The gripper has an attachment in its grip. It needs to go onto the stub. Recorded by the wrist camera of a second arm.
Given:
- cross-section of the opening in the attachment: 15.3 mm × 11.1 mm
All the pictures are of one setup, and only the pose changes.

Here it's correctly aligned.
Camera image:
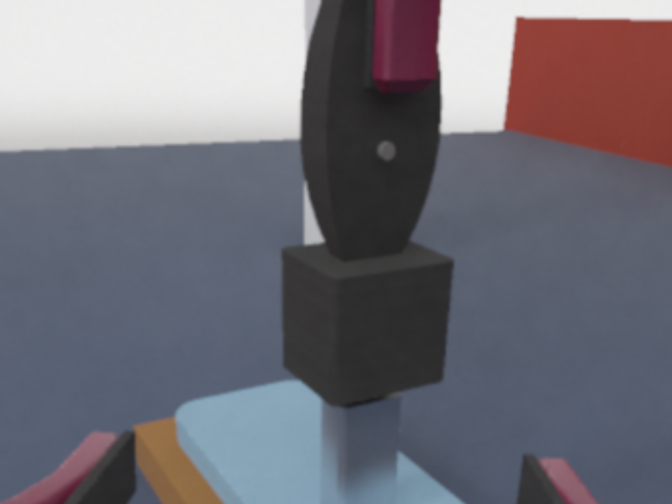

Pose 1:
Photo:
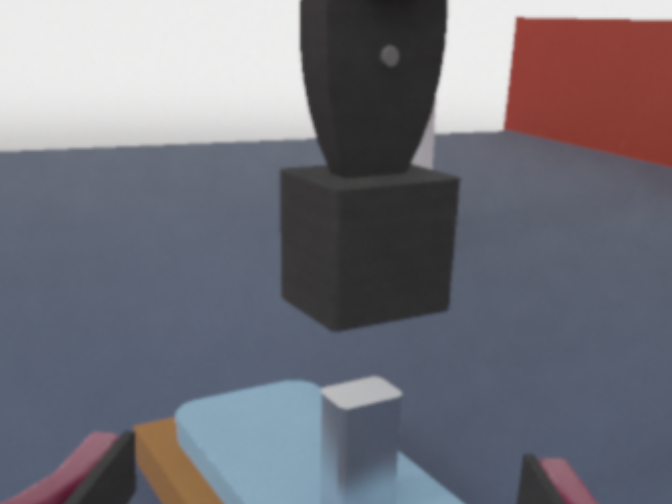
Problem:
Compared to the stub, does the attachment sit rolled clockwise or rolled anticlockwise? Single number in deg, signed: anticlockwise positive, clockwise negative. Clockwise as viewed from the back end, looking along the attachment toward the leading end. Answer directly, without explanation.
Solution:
0
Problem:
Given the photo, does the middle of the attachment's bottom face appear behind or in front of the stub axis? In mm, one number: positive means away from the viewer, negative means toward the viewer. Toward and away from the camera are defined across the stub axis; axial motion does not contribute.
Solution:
0.1
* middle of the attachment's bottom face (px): (363, 304)
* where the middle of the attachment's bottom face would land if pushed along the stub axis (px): (360, 391)

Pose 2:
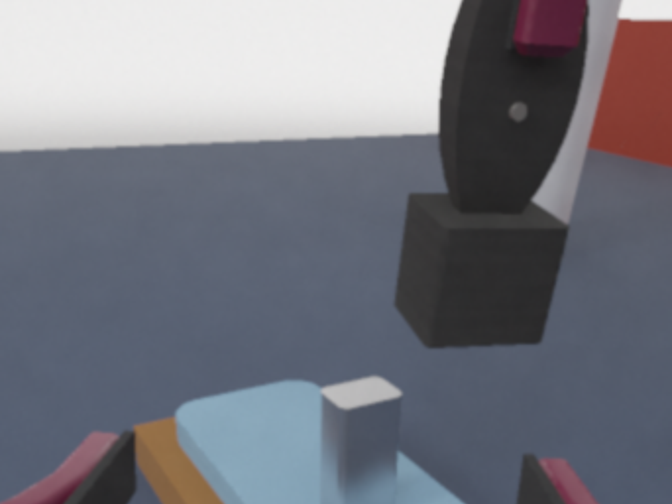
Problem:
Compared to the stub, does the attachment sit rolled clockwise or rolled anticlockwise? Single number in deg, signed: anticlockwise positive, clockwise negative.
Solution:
-15
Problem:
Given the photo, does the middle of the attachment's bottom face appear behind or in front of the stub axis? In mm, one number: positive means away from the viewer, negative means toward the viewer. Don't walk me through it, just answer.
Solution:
15.3
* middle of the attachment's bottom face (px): (465, 323)
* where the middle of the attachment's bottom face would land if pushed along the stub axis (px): (460, 368)

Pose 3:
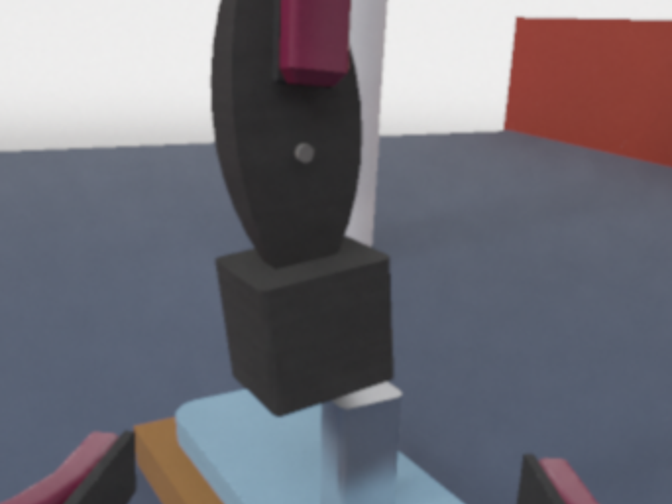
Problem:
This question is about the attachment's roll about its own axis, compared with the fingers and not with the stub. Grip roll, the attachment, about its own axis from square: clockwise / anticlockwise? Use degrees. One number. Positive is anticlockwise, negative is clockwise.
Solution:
-1
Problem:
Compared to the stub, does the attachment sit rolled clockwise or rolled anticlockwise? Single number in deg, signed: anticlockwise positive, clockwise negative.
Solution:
0
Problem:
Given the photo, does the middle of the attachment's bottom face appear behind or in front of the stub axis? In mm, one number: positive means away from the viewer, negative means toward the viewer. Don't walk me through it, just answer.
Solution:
-3.2
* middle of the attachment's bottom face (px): (312, 377)
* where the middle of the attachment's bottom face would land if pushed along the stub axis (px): (311, 397)

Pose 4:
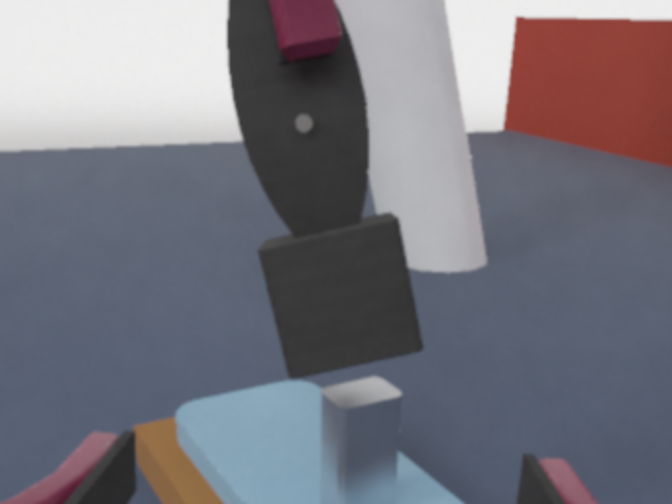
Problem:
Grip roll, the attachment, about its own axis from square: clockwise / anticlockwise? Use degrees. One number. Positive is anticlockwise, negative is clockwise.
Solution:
-20
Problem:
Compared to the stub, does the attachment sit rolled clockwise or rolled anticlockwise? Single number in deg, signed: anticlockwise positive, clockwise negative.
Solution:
-28
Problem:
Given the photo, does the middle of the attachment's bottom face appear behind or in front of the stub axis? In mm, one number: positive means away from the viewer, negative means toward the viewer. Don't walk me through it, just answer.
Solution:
0.8
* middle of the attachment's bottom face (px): (354, 352)
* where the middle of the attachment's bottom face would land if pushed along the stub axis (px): (353, 390)

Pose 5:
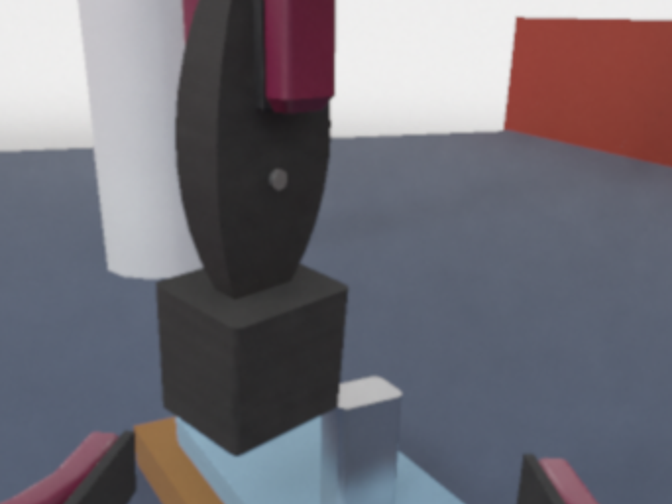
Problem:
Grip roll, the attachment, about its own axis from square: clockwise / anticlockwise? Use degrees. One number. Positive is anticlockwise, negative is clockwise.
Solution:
0
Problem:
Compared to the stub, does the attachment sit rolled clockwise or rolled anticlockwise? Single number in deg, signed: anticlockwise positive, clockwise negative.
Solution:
17
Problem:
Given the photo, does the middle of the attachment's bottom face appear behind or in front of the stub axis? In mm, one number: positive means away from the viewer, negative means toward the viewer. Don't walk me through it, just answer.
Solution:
-12.7
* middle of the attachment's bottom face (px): (251, 406)
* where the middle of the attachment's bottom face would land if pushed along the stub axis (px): (252, 420)

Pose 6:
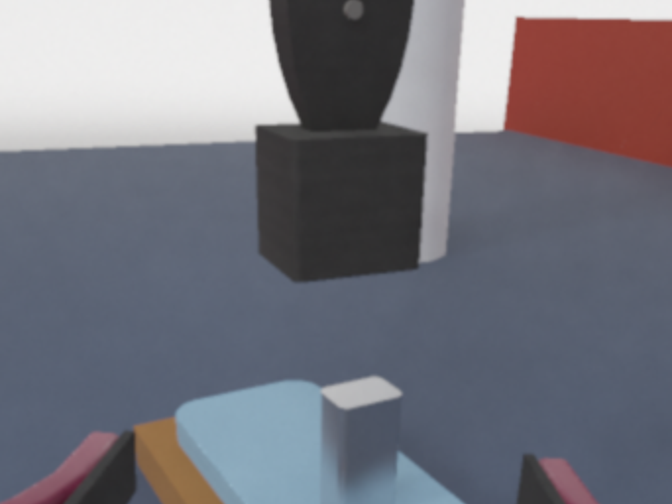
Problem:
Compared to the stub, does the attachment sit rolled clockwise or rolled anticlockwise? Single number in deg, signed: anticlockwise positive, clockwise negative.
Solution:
-6
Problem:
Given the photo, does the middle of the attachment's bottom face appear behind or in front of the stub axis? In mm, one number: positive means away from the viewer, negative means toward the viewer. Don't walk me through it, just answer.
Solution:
6.0
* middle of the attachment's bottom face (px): (337, 261)
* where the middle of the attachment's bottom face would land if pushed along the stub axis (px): (334, 379)

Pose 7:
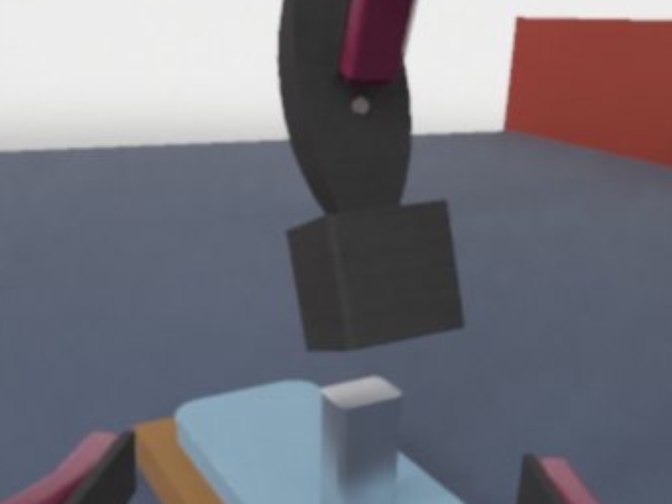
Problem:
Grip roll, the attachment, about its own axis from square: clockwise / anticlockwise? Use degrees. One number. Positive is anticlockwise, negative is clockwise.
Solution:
1
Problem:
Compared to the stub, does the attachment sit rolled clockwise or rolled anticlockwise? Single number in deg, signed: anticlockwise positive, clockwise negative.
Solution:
-3
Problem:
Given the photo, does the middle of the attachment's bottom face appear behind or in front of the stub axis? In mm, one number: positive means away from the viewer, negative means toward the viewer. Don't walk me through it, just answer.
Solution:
2.7
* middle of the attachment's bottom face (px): (383, 339)
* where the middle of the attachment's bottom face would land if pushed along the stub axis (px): (381, 387)
